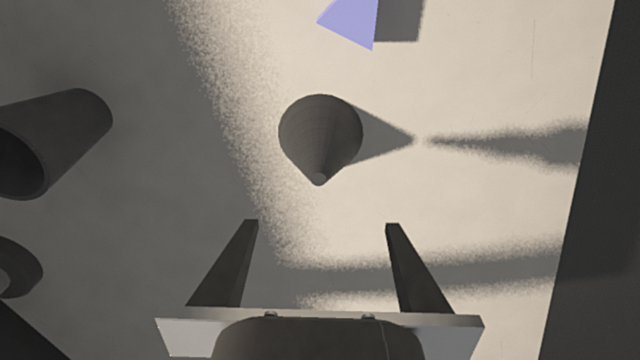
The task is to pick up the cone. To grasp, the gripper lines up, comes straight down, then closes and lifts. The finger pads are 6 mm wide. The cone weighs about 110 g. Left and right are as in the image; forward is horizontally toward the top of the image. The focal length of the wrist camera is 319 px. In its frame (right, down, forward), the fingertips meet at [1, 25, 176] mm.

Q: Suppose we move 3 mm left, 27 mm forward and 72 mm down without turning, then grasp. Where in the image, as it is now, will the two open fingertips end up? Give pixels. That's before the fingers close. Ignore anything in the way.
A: [268, 126] and [369, 128]

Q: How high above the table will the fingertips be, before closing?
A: 51 mm

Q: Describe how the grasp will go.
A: The fingers miss it, and close on air.
